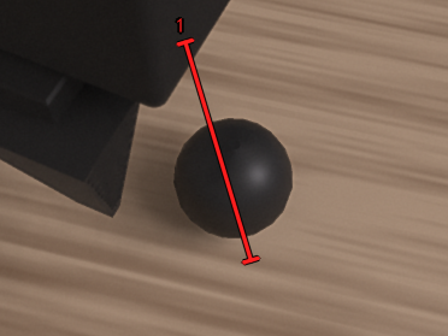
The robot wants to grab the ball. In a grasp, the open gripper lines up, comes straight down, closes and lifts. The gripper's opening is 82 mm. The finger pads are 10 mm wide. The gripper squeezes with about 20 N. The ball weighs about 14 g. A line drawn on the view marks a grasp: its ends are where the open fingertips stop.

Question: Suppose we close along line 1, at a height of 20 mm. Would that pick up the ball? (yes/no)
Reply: yes
